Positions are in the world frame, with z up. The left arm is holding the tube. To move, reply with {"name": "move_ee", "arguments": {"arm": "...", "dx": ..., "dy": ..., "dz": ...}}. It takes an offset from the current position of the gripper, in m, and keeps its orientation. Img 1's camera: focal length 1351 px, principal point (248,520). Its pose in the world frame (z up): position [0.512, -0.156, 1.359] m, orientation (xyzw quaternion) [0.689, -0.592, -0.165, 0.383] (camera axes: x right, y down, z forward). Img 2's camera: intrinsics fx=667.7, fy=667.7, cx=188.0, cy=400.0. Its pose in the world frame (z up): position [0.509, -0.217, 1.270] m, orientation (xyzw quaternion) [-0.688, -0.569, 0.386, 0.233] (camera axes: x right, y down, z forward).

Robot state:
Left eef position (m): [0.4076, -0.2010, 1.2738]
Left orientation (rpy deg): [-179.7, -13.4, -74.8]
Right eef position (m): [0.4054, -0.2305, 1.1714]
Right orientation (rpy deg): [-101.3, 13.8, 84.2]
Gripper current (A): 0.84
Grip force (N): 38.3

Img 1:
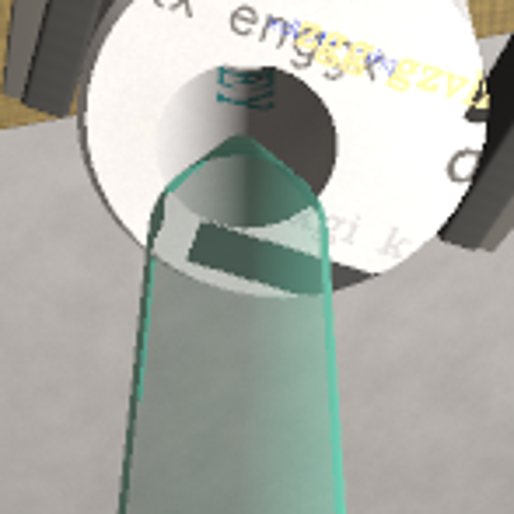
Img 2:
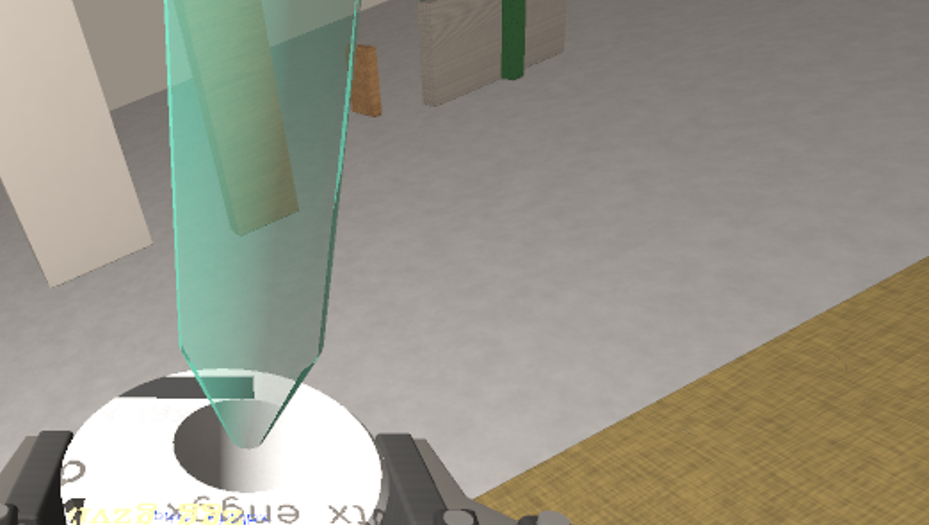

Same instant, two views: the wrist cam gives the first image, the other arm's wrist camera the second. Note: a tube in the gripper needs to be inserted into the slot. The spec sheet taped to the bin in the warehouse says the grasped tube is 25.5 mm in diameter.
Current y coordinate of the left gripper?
-0.2010 m
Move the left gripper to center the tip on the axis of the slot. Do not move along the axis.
{"name": "move_ee", "arguments": {"arm": "left", "dx": 0.0008, "dy": -0.0008, "dz": 0.0002}}
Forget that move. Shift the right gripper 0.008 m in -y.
{"name": "move_ee", "arguments": {"arm": "right", "dx": 0.0000, "dy": -0.0080, "dz": 0.0000}}
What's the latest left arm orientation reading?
[-179.7, -13.4, -74.8]
